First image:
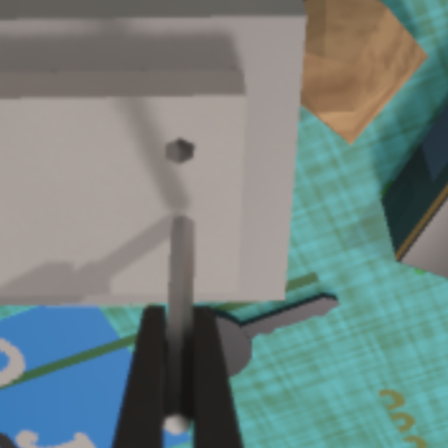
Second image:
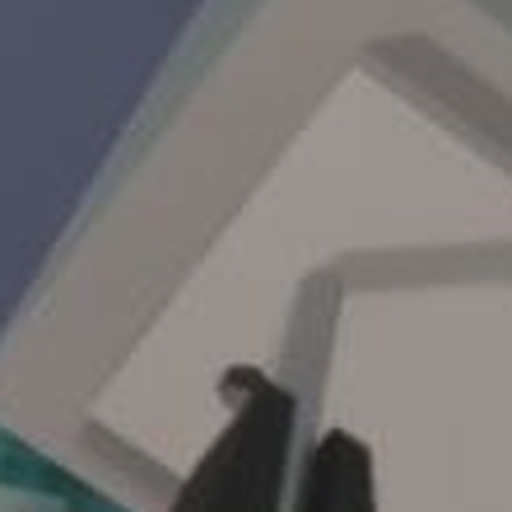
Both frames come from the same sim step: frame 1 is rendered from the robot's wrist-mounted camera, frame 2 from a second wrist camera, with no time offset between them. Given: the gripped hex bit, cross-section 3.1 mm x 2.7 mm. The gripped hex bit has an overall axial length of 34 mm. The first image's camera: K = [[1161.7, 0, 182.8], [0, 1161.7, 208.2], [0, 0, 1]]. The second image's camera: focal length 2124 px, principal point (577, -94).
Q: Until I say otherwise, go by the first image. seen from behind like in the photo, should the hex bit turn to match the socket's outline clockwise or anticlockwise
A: anticlockwise
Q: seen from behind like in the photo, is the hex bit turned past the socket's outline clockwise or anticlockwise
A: clockwise
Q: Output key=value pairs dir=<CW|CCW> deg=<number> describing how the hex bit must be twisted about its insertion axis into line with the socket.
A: dir=CCW deg=10
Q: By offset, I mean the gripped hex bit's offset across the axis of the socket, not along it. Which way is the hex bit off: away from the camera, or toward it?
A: away
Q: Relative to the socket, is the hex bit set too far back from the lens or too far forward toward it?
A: Too far back from the lens, 9.8 mm.
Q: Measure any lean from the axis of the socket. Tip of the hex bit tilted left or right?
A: Right
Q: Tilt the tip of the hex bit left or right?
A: Left
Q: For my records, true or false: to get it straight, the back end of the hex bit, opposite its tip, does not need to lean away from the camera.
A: False
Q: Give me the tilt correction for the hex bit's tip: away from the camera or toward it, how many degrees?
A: Toward the camera, 5°
